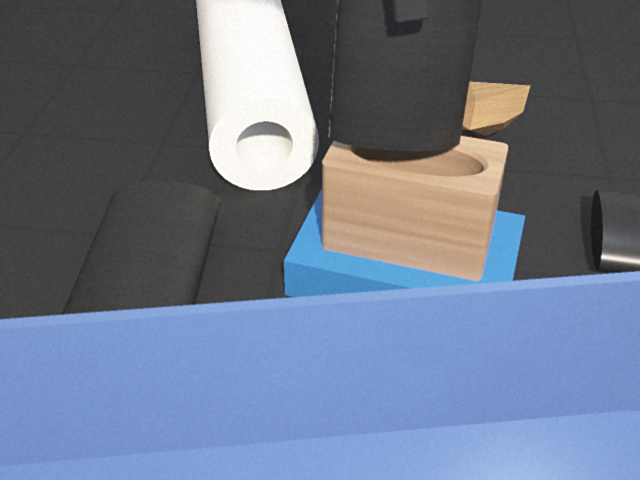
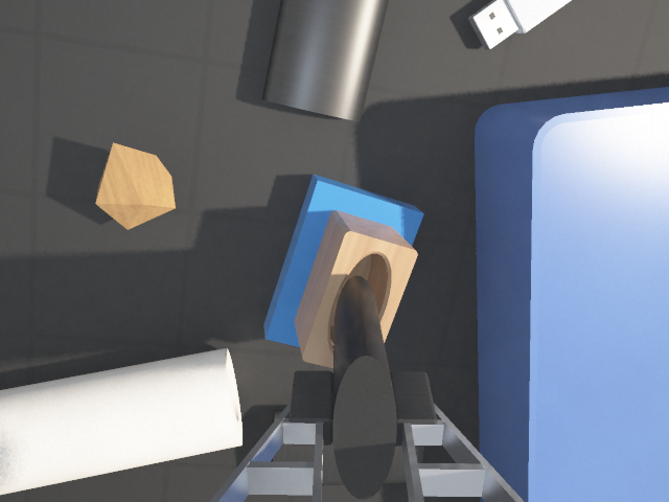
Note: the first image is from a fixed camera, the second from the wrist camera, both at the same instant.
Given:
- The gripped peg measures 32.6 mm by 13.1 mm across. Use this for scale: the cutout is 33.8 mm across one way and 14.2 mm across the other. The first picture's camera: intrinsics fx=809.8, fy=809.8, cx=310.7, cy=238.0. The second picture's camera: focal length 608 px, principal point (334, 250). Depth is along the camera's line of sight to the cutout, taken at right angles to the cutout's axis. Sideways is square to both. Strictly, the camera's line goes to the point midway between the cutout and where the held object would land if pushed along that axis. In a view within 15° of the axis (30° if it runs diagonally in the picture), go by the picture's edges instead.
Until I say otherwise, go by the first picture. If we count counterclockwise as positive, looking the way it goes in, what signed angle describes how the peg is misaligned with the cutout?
18°
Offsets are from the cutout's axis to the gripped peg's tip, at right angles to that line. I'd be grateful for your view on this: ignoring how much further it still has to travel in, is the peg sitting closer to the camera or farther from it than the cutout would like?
farther
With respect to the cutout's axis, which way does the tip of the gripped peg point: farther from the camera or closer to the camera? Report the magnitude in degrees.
Closer, 10°
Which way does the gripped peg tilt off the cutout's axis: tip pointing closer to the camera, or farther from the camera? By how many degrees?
Closer, 10°
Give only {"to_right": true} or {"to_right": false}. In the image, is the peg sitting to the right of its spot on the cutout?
{"to_right": false}
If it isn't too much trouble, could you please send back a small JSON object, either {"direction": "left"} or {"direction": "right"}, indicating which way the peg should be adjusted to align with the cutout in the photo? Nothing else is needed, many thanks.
{"direction": "right"}
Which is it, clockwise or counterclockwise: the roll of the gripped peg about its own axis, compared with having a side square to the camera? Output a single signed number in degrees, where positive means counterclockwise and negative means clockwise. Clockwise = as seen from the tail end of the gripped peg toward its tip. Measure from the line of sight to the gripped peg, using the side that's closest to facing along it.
8
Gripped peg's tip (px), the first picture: (394, 139)
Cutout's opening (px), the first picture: (416, 154)
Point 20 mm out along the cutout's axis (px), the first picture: (423, 82)
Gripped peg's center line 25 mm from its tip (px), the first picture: (405, 40)
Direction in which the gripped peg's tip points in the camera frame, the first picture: [-0.05, 0.86, 0.51]
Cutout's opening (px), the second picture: (359, 306)
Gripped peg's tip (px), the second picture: (356, 328)
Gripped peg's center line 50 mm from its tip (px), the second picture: (363, 411)
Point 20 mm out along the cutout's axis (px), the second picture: (373, 334)
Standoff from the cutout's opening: 3.4 mm
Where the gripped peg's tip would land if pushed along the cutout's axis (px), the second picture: (354, 323)
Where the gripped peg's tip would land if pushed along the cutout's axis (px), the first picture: (393, 150)
